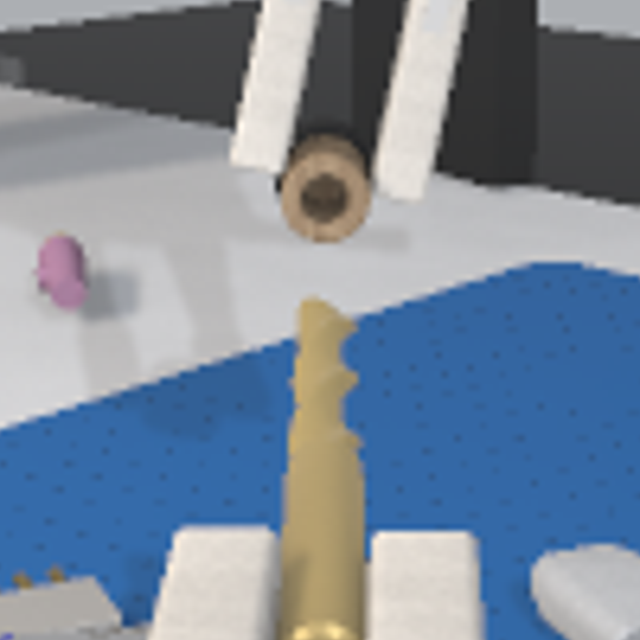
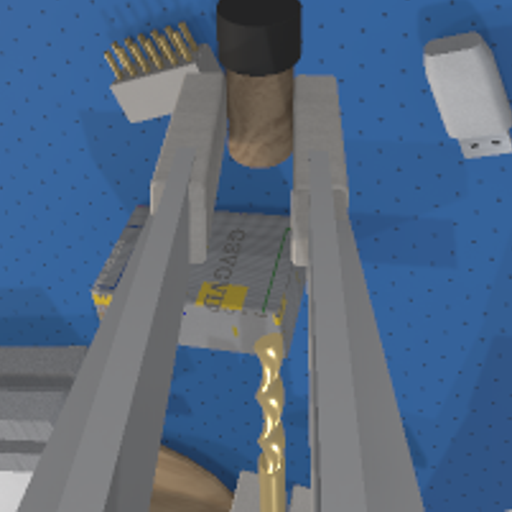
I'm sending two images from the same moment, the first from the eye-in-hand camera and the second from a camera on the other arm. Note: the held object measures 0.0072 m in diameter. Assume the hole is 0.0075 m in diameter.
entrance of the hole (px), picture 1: (325, 199)
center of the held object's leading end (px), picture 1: (326, 317)
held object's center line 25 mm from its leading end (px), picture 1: (325, 390)
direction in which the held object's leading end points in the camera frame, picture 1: [-0.03, -0.21, 0.98]
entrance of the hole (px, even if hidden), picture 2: (260, 147)
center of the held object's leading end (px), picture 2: (268, 341)
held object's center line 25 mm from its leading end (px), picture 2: (270, 407)
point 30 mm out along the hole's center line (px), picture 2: (262, 260)
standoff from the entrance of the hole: 58.8 mm
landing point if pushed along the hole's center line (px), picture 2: (265, 134)
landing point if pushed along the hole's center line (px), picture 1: (324, 228)
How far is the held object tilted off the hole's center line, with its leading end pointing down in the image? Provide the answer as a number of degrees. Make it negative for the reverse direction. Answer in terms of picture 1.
-5
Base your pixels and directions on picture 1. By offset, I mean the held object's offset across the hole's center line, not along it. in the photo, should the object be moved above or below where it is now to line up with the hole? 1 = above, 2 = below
1
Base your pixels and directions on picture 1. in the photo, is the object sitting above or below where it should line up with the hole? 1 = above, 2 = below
2
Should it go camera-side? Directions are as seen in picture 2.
Yes.
